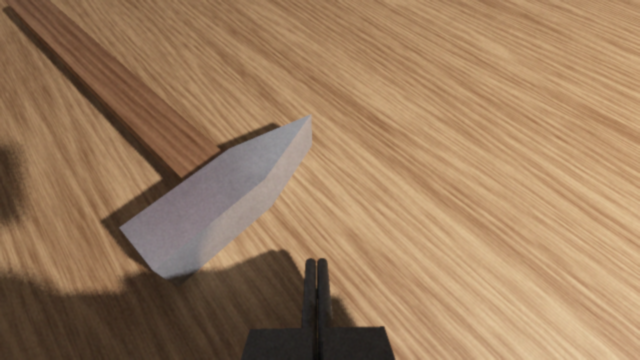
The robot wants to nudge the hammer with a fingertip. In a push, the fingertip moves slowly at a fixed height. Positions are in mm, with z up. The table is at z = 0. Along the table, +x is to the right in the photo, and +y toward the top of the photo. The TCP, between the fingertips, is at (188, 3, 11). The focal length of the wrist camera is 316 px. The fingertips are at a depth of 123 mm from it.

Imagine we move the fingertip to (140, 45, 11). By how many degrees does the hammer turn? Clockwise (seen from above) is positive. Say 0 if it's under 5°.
0
